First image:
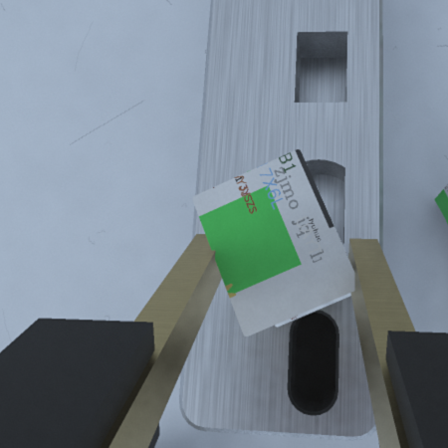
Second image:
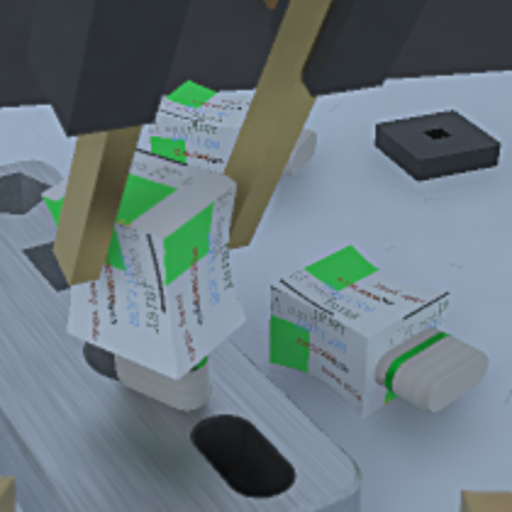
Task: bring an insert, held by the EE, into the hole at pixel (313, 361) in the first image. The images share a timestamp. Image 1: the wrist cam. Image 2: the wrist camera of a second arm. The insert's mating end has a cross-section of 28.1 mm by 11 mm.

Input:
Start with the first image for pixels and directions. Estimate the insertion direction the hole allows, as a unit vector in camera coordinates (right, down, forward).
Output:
[0.09, 0.21, 0.97]
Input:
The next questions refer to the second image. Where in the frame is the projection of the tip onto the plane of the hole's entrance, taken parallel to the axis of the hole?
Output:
(163, 388)
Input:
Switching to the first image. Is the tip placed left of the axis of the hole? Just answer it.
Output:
yes
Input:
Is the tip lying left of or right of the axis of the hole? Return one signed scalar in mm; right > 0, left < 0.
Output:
-2.8
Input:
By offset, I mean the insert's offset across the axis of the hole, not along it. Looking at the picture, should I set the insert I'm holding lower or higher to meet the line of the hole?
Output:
lower
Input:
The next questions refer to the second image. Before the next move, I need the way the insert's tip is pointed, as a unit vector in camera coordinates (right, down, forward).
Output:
[0.04, 0.75, 0.66]
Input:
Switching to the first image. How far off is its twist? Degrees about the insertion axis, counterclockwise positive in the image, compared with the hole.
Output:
+24.7
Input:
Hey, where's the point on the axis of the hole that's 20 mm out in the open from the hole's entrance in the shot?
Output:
(310, 367)
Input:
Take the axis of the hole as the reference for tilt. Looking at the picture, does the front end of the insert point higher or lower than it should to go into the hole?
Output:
higher
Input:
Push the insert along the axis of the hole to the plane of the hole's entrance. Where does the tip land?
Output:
(304, 260)
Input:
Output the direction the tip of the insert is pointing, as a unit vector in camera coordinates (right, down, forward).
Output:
[0.16, 0.18, 0.97]
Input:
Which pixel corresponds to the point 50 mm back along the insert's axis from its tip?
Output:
(279, 244)
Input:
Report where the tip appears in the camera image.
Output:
(304, 259)
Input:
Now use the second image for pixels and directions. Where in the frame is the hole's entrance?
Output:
(242, 454)
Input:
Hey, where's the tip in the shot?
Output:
(163, 386)
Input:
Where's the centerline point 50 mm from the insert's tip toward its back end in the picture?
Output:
(144, 220)
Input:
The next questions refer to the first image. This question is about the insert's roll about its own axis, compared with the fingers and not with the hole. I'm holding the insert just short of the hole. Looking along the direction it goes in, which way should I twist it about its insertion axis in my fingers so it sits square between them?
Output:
Clockwise
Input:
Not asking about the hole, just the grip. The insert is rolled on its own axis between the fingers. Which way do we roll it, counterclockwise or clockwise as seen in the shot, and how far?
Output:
Clockwise, 24.7°
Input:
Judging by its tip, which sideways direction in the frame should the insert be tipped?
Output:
Left
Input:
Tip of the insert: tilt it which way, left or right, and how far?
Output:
3.6° to the left
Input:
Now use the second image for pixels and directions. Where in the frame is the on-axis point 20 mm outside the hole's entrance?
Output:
(241, 388)
